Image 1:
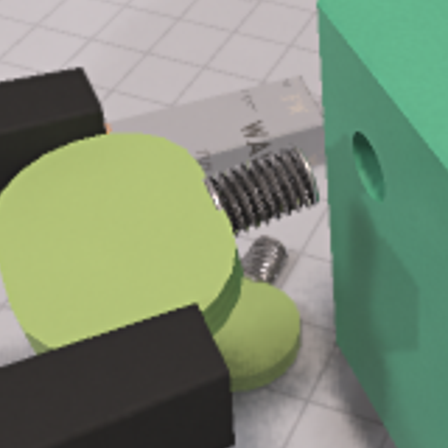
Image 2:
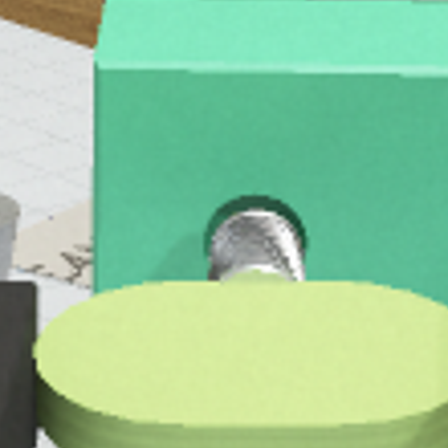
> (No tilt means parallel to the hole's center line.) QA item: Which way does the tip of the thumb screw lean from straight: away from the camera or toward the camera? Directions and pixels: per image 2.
The tip leans 4° toward the camera.

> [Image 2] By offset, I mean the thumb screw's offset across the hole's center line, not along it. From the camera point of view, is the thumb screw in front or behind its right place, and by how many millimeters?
In front, 2 mm

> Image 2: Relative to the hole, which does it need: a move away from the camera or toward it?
away

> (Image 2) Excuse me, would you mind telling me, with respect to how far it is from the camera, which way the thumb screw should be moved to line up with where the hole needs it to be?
Farther from the camera
